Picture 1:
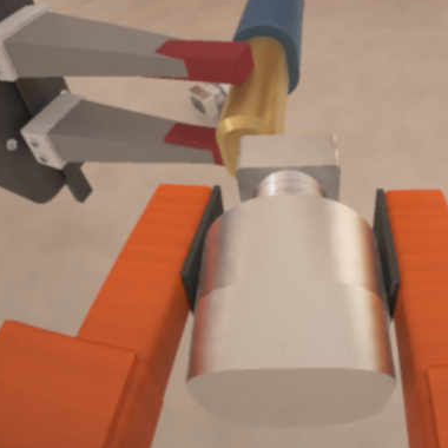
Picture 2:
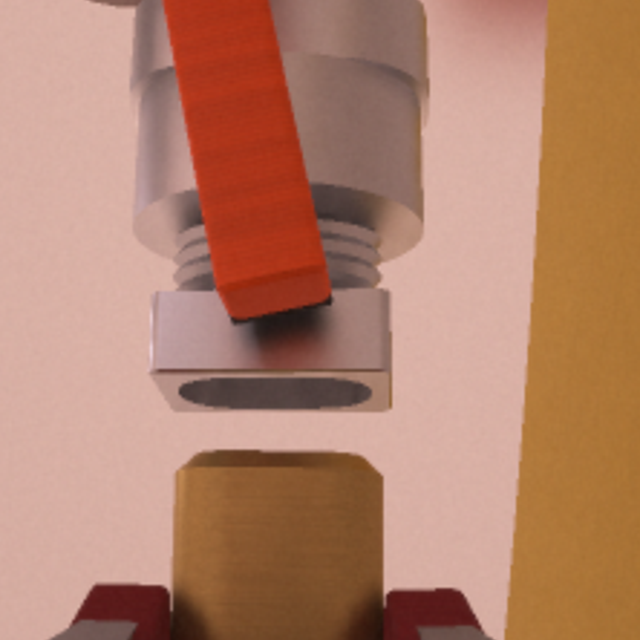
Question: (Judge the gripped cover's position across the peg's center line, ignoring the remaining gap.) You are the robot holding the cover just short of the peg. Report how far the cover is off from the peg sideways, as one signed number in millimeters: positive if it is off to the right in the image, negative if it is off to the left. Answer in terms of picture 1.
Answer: +9.9 mm

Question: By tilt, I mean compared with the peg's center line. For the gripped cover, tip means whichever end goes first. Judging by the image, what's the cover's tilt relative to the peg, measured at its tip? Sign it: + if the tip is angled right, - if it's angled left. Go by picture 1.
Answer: -3°

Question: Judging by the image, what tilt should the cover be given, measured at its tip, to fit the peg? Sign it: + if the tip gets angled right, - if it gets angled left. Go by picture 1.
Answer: 3°

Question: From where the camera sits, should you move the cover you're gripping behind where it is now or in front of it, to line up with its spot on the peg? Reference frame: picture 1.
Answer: Behind

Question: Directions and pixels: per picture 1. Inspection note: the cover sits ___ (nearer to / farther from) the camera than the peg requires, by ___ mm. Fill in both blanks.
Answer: Nearer to, 3.1 mm

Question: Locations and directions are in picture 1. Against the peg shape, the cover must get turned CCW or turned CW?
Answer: CCW

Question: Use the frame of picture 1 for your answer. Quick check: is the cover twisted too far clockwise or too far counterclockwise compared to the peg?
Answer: clockwise

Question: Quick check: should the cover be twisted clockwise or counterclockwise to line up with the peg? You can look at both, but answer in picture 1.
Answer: counterclockwise
